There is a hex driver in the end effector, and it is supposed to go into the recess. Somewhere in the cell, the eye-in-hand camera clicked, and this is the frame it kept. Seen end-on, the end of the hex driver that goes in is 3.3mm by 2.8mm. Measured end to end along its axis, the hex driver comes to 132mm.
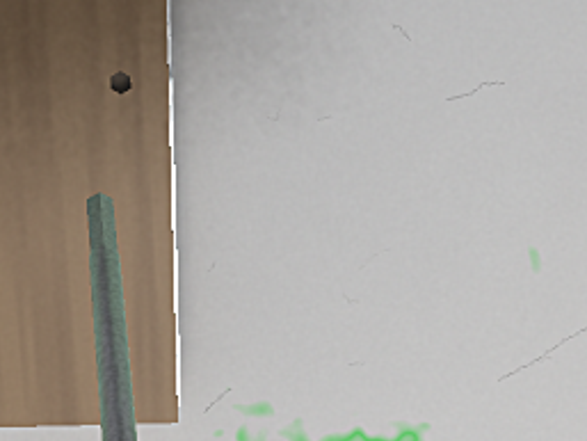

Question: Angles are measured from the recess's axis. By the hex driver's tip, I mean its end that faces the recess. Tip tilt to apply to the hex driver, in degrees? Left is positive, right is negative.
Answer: -4°
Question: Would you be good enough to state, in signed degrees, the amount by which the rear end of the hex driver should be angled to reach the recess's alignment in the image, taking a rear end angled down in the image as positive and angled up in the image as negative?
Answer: -21°
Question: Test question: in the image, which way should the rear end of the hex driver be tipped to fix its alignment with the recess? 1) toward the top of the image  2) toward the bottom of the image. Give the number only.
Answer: 1
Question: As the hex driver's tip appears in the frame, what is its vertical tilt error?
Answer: Tip tilted up
